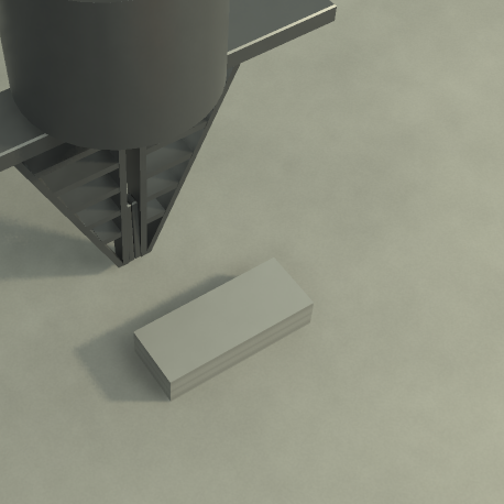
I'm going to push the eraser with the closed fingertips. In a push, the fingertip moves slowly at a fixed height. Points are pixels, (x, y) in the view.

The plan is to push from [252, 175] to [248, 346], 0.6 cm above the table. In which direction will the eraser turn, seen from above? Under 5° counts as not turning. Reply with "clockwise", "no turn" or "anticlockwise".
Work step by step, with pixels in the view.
In the view, it goes mostly down.
The center of mass is at [223, 327].
The push's line passes right of the center of mass.
Pushing down, right of the center of mass, turns it clockwise.
Answer: clockwise
